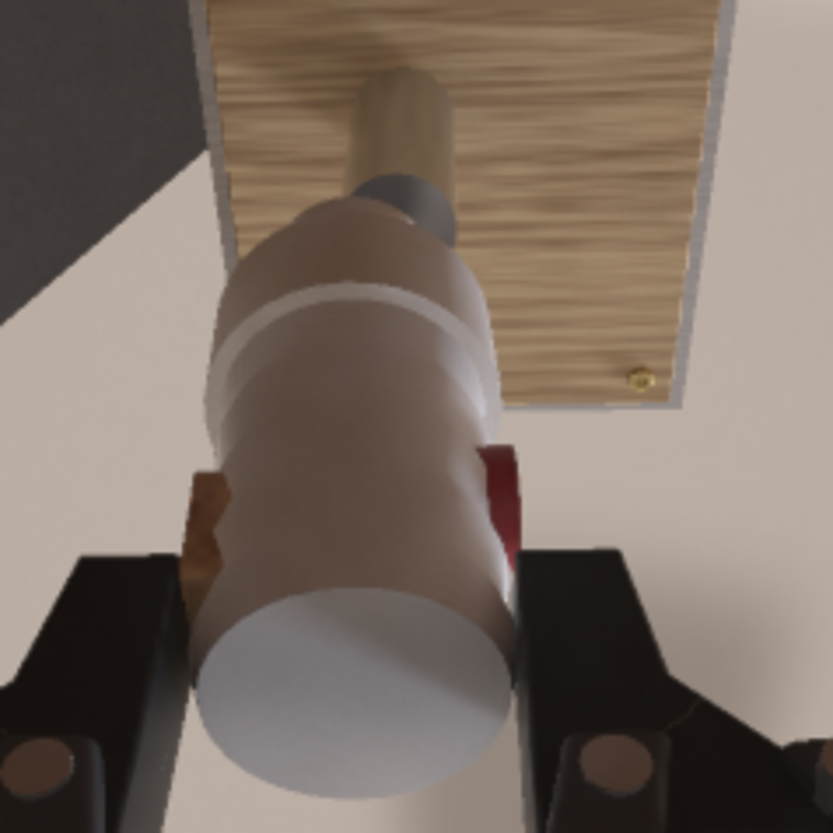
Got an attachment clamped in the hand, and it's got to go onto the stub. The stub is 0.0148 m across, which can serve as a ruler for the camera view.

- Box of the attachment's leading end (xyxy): [271, 195, 432, 340]
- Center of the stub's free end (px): (397, 230)
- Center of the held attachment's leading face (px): (352, 270)
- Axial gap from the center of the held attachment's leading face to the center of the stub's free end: 9 mm
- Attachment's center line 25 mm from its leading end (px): (353, 390)
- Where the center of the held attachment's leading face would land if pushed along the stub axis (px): (356, 236)

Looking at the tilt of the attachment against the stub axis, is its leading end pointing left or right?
Left

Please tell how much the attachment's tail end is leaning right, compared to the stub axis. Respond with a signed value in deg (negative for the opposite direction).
3

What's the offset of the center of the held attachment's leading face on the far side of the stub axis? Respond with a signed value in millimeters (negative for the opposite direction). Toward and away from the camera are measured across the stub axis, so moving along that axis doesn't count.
1

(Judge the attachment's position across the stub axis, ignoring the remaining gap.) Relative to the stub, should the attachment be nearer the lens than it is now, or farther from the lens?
Nearer

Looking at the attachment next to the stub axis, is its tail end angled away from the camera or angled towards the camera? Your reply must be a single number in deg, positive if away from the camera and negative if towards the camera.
0
